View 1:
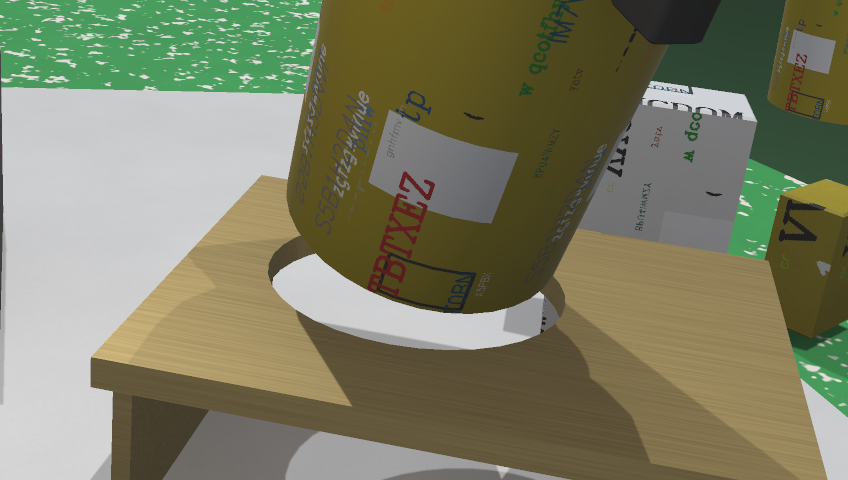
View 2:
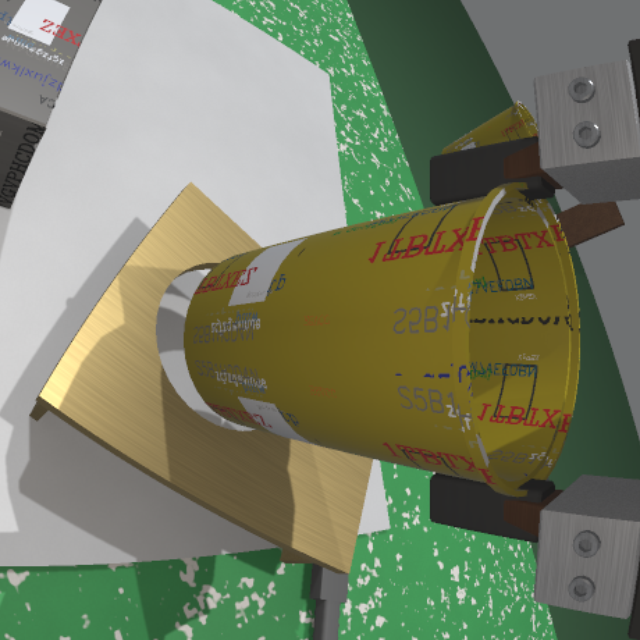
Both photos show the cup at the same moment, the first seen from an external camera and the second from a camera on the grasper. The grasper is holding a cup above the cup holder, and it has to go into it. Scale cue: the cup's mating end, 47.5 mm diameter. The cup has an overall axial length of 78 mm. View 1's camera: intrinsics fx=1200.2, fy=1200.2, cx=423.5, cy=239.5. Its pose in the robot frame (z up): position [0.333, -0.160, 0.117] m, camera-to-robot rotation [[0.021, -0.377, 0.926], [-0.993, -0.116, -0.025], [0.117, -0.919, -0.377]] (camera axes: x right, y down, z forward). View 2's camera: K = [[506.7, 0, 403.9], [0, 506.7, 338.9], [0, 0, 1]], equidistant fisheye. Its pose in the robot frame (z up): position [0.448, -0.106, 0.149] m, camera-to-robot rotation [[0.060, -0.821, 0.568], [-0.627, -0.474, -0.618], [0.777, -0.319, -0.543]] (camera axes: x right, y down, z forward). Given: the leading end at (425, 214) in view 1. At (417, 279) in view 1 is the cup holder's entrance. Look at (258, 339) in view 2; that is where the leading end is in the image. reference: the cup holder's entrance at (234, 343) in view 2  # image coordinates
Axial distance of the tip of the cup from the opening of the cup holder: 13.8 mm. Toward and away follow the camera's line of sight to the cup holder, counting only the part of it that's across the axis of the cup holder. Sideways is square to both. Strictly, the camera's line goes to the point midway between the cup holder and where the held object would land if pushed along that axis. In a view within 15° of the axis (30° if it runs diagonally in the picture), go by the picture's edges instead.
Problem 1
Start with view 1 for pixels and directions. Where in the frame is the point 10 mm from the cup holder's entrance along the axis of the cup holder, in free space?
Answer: (424, 226)
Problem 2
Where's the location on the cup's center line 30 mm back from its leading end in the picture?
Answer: (476, 65)
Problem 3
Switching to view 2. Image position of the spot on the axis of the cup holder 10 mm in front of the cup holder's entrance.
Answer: (254, 332)
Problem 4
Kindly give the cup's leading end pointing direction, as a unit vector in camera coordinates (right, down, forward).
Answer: [-0.82, 0.00, 0.58]
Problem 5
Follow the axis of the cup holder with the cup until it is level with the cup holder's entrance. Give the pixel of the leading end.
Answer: (230, 354)
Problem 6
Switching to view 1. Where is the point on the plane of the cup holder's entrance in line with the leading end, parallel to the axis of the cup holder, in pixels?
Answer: (416, 288)
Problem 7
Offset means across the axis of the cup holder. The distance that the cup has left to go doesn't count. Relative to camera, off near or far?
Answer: Near
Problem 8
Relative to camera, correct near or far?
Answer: Far
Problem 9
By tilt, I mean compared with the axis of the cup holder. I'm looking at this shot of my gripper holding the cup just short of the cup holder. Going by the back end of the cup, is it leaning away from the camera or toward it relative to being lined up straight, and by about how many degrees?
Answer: Toward the camera, 16.2°
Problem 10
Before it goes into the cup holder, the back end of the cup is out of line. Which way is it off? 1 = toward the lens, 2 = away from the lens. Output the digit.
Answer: 1
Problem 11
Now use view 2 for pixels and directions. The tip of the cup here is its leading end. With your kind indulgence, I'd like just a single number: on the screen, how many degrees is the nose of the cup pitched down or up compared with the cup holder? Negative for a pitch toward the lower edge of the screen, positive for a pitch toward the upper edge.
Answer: +17.0°
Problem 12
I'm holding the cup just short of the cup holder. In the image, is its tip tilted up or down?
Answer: Up
